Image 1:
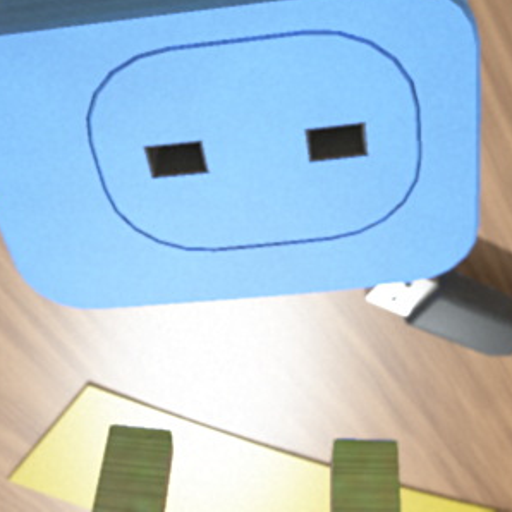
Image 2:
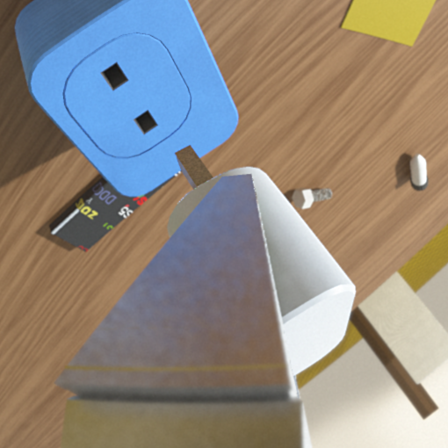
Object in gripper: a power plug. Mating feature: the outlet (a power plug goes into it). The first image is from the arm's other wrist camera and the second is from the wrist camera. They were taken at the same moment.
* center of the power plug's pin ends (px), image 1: [252, 442]
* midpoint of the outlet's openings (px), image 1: [256, 151]
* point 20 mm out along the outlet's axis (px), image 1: [254, 255]
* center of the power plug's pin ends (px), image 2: [194, 184]
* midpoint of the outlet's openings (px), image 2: [130, 100]
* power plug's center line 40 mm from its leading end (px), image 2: [280, 313]
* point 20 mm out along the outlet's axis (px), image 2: [152, 134]
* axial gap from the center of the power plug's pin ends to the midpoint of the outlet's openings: 44.8 mm
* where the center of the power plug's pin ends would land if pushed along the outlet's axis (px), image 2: [137, 96]
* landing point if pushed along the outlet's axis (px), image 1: [257, 164]

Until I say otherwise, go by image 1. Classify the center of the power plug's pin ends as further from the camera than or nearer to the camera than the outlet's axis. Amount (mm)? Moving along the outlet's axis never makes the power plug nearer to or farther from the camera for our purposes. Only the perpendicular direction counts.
further, 2.3 mm

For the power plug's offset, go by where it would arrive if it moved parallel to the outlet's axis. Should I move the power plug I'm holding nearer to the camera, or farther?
I should move it nearer.

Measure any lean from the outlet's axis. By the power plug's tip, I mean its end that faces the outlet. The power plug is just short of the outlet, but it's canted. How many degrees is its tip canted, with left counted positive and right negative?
-2.6°

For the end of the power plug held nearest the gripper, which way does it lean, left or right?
left

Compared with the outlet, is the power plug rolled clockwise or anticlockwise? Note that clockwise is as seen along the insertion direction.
clockwise

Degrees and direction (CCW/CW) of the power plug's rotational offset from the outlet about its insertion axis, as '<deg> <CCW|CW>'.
9.1 CW

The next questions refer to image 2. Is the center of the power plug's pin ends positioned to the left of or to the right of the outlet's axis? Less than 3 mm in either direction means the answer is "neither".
neither

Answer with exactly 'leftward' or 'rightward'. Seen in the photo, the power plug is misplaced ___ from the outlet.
rightward
